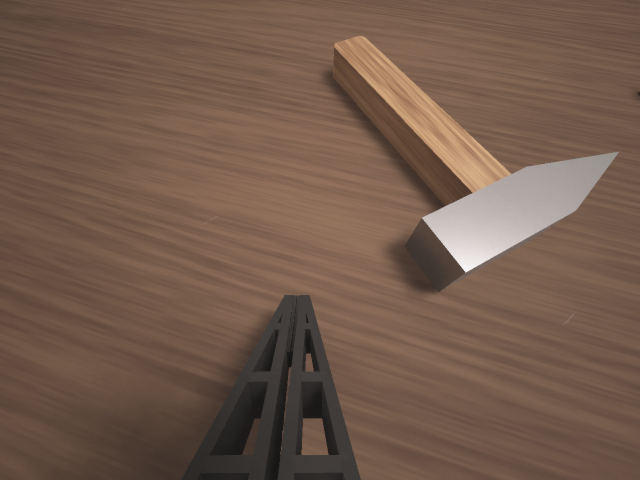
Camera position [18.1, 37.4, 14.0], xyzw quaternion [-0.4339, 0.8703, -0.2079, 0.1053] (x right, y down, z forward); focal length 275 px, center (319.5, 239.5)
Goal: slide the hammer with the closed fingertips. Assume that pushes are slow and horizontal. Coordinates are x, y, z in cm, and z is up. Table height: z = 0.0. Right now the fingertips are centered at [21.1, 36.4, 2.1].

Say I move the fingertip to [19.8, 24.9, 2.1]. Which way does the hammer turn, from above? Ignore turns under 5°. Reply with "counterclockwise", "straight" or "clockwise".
clockwise
